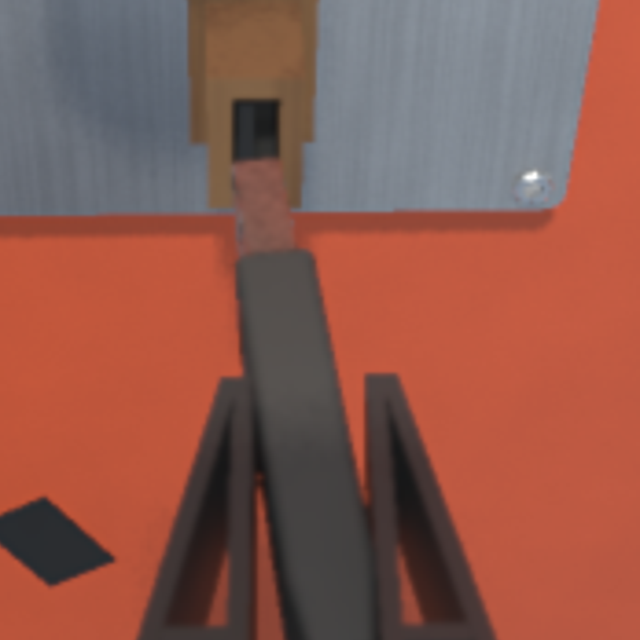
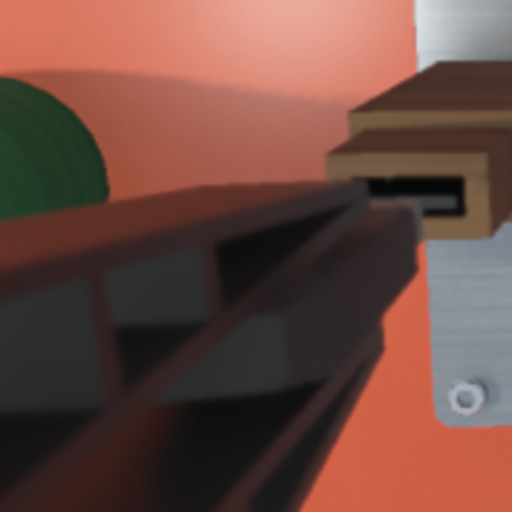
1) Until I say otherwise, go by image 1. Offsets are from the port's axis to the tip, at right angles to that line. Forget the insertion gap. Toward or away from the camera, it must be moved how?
Away from the camera

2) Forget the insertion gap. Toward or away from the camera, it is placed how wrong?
Too much toward the camera

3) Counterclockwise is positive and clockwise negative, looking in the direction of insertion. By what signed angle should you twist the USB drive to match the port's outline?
-2°

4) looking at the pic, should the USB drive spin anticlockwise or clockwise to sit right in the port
clockwise

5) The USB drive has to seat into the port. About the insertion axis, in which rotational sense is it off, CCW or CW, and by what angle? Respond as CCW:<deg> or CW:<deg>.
CCW:2

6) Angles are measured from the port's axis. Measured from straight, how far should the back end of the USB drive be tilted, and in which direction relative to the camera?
7°, toward the camera

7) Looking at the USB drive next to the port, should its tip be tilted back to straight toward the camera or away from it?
Its tip should be tilted back away from the camera.

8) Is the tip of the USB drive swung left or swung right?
It's swung left.
